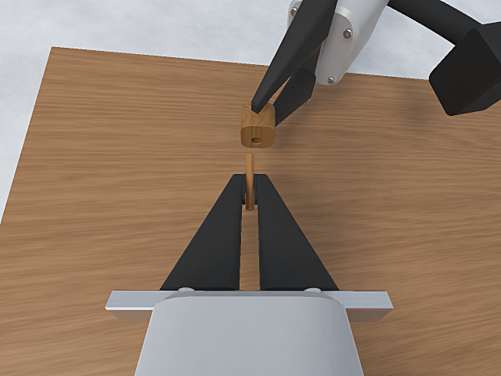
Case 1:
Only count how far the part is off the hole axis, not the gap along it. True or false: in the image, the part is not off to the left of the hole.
False
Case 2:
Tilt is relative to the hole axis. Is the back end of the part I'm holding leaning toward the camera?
No.
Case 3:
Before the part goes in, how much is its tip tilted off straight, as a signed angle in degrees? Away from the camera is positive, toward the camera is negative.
-4°
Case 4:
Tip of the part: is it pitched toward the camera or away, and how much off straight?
Toward, 4°
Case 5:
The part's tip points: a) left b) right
a
